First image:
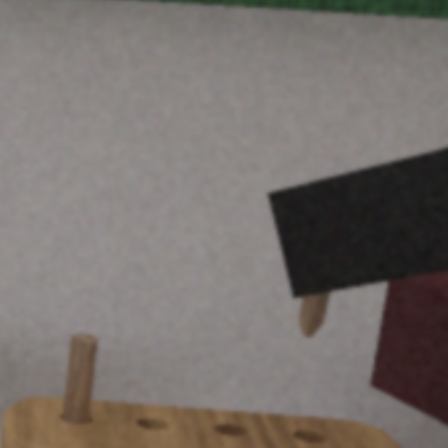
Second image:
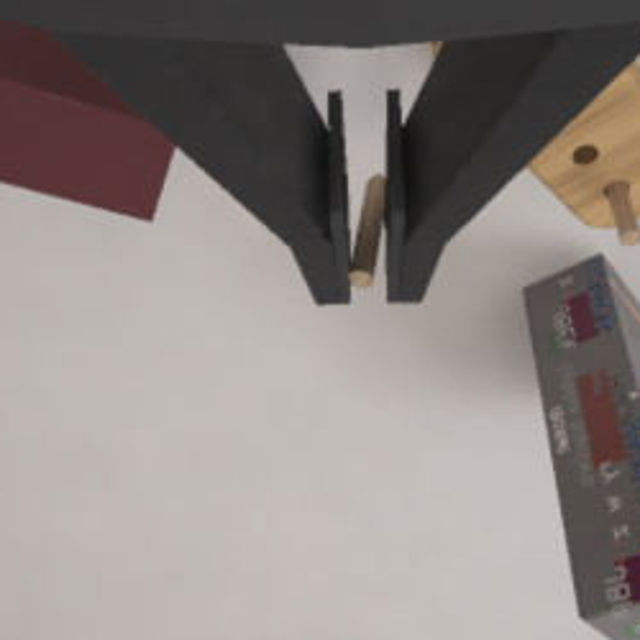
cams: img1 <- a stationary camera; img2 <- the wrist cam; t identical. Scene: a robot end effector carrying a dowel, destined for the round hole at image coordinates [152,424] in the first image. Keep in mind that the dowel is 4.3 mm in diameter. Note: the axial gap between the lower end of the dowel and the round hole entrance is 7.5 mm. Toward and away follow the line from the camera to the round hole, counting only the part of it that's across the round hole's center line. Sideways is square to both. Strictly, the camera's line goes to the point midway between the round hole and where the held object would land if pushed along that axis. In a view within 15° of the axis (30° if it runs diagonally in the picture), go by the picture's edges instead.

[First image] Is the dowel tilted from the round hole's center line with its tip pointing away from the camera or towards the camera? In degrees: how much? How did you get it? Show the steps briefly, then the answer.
If it were straight, the dowel would be seen about 73° from end-on
It's seen about 80° from end-on
Its rear end leans 80 - 73 = 7° away from the camera, so its tip points towards the camera
Answer: 7° towards

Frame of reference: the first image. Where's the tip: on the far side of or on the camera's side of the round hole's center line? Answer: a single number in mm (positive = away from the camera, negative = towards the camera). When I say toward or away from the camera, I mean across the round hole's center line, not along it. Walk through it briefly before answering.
The first image: tip at (307, 336), round hole at (152, 424)
The second image: tip at (379, 176), round hole at (585, 155)
Let g be the gap along the axis, d the offset away from the first image's camera, and s the offset to the right in the first image
s ≈ 22.3 mm
In the first image it looks 18.7 mm out along the axis: 0.93 g + 0.35 d - 0.01 s = 18.7
In the second image it looks -36.9 mm across the axis (right is positive): -0.99 d - 0.17 s = -36.9
Solving: g = 7.8 mm, d = 33.4 mm
Answer: 33.4
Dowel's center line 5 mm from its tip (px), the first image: (313, 308)
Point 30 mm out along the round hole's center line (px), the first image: (175, 247)
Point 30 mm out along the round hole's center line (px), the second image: (615, 267)
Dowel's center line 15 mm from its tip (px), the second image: (369, 232)
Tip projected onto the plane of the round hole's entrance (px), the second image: (378, 150)
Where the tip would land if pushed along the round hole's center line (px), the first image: (300, 376)

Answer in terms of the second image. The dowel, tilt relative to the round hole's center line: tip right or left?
Right

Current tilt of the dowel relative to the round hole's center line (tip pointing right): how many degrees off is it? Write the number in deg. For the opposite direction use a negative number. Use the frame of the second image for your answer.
8
